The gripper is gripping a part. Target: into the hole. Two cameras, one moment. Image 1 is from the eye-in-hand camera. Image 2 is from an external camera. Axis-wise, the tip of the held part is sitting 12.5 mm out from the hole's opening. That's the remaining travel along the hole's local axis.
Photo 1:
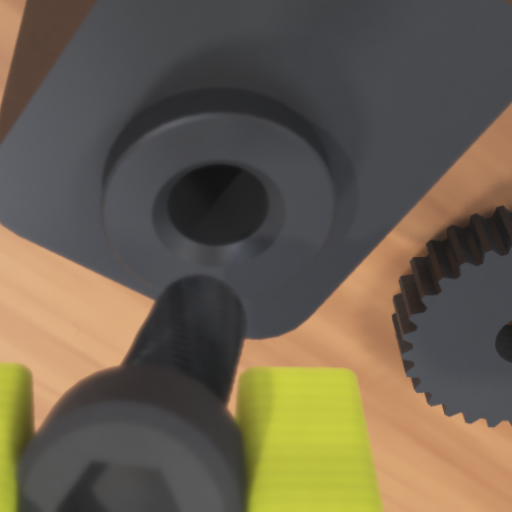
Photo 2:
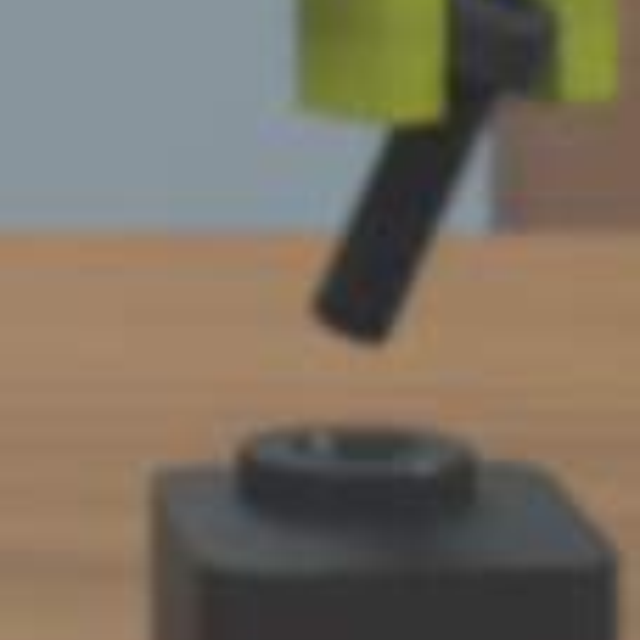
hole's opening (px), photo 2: (355, 445)
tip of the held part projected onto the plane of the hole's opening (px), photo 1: (196, 243)
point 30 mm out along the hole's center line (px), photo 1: (233, 422)
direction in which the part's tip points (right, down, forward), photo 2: [-0.36, 0.89, 0.28]
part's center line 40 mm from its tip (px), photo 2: (490, 9)
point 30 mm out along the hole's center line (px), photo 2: (354, 172)
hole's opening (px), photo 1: (218, 215)
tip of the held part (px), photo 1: (200, 319)
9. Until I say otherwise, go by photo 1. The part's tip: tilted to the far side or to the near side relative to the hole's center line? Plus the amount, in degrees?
far side, 25.1°
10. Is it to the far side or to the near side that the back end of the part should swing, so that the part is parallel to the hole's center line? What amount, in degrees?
far side, 25.1°
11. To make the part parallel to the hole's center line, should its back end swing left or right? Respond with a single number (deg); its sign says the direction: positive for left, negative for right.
-7.2
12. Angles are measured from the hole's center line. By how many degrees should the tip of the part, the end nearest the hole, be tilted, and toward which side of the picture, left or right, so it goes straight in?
7.2° to the left
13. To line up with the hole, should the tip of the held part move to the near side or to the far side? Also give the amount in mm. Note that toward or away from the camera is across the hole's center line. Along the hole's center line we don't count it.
near side, 3.8 mm
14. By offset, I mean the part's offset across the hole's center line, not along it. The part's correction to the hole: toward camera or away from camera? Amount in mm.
Toward camera, 3.8 mm.
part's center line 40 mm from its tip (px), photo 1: (127, 505)
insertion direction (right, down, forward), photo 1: [-0.04, -0.54, 0.84]
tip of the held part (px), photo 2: (347, 324)
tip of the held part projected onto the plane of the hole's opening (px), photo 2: (348, 437)
